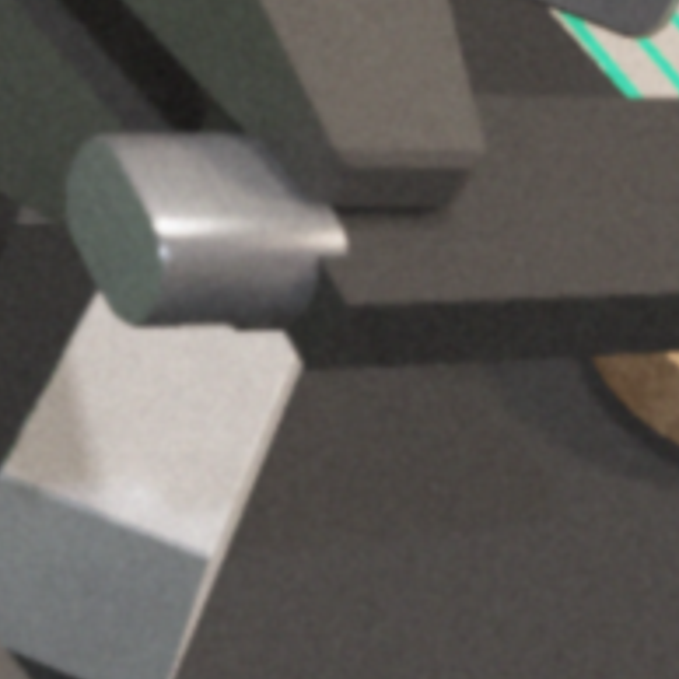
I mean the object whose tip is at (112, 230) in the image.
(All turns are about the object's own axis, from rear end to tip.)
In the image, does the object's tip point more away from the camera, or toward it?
Toward
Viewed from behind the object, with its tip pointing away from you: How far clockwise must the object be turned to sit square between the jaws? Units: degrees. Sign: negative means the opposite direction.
5
